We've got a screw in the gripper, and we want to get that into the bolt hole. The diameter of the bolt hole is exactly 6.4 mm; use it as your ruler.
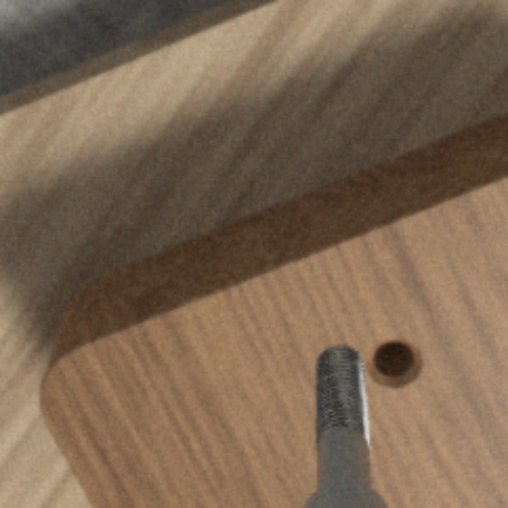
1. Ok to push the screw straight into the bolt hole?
No. Shift the screw 7.3 mm right and 25.8 mm farther from the camera. Then guide it straight in.

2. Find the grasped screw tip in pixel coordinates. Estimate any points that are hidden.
(340, 365)

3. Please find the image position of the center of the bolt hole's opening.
(394, 362)

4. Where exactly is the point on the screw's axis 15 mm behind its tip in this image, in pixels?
(342, 432)

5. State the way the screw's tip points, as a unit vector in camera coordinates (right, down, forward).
[-0.03, -0.33, 0.94]

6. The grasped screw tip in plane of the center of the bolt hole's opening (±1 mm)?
no

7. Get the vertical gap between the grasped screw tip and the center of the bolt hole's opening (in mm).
44.8

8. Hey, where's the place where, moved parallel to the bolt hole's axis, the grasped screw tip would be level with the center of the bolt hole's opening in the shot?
(334, 213)
